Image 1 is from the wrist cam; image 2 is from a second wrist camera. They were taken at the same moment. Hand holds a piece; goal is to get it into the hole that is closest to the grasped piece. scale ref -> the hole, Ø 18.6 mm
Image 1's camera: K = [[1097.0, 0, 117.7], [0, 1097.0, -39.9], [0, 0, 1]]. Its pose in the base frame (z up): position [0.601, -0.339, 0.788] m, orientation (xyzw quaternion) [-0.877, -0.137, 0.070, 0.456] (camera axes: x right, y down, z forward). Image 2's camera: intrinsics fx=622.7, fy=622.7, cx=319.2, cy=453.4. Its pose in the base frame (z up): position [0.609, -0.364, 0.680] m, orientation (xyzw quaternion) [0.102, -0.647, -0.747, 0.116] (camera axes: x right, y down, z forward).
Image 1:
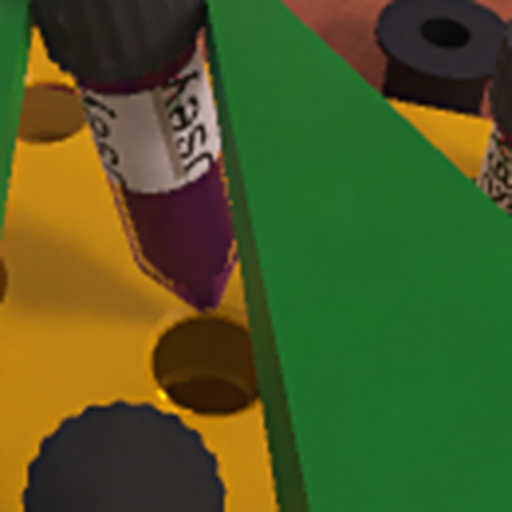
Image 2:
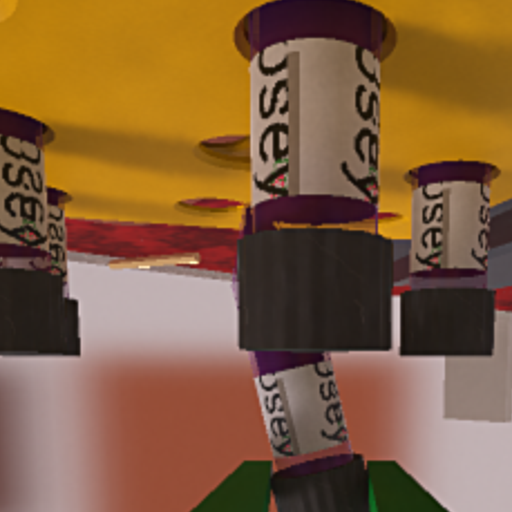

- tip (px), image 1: (206,301)
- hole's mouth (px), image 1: (210,357)
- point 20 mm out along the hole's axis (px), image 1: (217,273)
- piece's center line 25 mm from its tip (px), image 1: (174,192)
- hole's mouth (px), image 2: (246,154)
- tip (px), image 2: (253,203)
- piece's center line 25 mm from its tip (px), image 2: (282,324)
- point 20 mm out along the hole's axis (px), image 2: (248,259)
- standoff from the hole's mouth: 8.4 mm
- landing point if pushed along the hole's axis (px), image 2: (252,160)
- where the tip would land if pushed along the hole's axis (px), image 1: (204,335)
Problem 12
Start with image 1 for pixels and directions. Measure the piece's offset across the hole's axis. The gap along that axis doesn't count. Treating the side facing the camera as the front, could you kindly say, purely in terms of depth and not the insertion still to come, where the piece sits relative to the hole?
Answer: Behind it
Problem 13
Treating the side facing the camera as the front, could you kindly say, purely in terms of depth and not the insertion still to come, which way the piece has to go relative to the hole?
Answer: Toward the front
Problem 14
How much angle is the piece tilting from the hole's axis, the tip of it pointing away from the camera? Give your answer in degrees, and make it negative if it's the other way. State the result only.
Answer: 2
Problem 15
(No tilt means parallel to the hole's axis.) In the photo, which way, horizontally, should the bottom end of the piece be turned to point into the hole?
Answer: Left
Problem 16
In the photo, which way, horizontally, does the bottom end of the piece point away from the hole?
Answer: Right
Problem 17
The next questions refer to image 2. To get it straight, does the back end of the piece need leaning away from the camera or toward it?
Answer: Away from the camera
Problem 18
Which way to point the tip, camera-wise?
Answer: Toward the camera.
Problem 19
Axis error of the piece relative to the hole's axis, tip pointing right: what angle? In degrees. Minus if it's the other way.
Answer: -13
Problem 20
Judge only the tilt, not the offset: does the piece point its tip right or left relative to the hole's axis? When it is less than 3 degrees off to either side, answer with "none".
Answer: left
